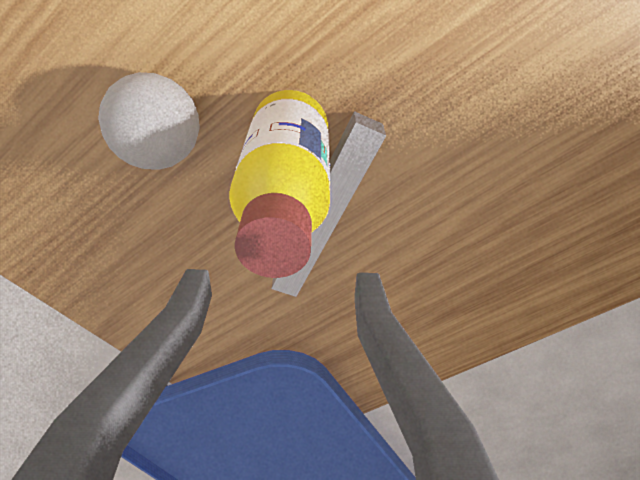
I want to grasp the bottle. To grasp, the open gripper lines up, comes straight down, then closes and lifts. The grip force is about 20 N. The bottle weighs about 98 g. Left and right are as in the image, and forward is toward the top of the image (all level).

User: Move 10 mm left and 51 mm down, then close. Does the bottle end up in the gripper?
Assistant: Yes.
